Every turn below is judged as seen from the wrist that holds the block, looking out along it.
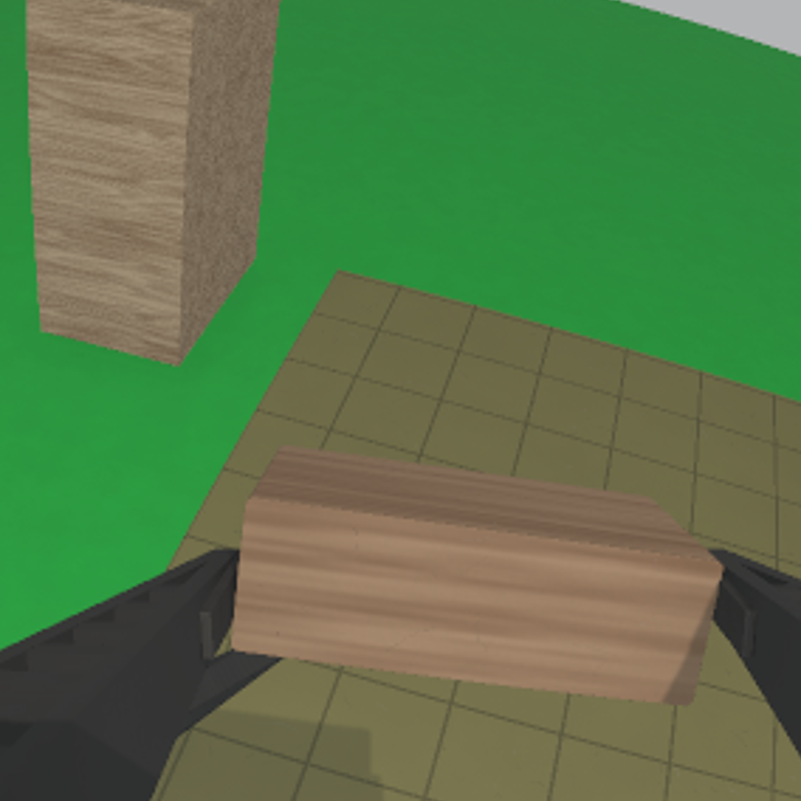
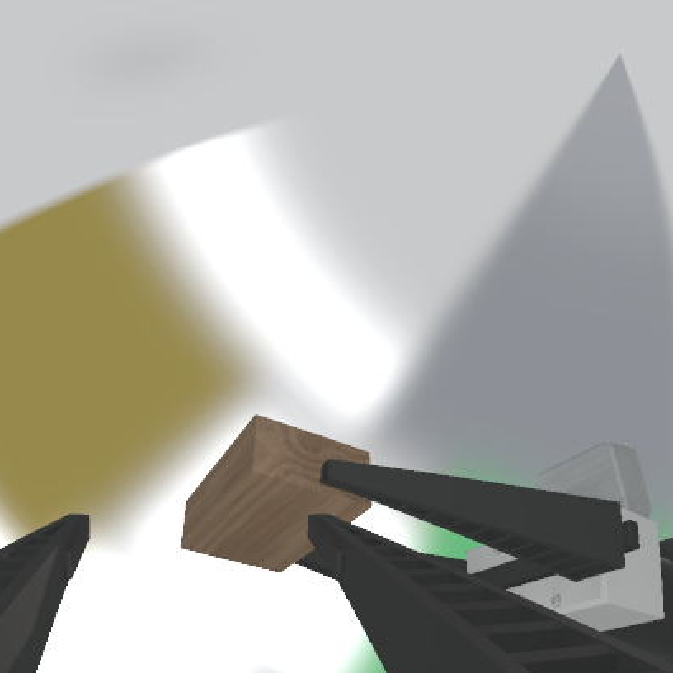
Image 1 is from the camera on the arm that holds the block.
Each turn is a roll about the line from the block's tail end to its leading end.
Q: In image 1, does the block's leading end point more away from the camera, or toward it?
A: away
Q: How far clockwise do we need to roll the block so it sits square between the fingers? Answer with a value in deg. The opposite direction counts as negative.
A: -8
